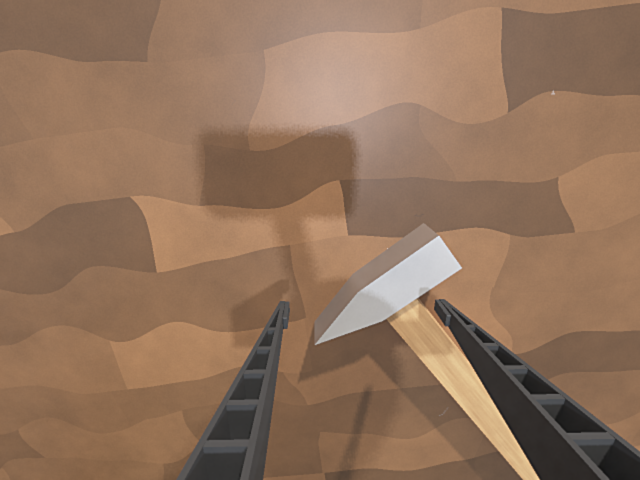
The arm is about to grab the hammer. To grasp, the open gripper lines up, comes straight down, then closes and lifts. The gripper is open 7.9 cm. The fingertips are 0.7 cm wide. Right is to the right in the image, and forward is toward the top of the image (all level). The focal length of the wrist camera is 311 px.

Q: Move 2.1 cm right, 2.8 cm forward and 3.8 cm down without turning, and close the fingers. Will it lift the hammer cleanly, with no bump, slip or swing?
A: No.

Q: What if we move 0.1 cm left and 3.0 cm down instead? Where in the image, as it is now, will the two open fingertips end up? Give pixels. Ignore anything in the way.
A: (291, 281) and (415, 279)

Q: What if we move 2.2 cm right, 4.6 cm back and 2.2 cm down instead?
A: (327, 349) and (446, 347)

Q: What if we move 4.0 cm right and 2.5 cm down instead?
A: (356, 284) and (482, 282)
